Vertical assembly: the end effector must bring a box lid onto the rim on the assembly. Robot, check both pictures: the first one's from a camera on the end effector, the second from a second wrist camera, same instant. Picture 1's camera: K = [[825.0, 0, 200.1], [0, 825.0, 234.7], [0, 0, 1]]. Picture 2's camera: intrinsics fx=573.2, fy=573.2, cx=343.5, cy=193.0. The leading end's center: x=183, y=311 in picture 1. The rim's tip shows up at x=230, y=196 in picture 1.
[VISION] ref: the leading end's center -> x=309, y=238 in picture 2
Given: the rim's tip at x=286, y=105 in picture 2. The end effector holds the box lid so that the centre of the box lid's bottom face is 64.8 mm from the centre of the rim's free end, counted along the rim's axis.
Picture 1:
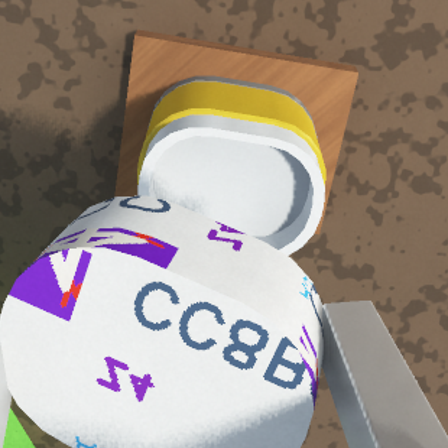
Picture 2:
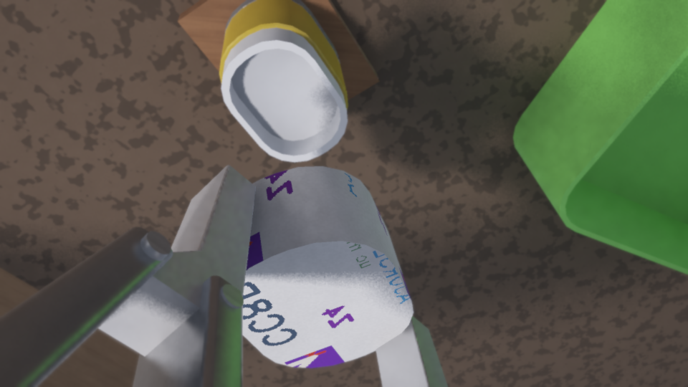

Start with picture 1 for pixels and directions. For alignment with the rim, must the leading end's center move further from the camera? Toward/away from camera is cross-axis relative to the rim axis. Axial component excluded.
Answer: yes
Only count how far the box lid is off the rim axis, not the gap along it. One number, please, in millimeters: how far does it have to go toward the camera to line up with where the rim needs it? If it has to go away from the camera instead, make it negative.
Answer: -1.5 mm
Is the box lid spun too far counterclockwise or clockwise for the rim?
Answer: Clockwise
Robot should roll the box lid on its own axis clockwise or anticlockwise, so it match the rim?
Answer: anticlockwise
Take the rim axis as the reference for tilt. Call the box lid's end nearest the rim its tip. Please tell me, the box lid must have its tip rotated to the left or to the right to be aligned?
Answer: To the left.
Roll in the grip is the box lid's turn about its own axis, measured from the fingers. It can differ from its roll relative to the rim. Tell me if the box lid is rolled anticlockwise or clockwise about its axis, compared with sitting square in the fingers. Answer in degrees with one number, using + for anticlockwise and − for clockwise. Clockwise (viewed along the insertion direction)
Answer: -22.8
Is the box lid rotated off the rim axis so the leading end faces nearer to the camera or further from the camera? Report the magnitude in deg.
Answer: further, 1.2°
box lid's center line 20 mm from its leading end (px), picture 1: x=156, y=364
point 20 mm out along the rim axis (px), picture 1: x=230, y=227
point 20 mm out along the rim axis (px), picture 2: x=287, y=133
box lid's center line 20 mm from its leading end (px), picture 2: x=321, y=297
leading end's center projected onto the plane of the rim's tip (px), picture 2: x=299, y=124
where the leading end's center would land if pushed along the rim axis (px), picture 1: x=197, y=189
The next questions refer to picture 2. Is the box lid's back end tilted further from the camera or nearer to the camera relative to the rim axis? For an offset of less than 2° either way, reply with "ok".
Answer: further
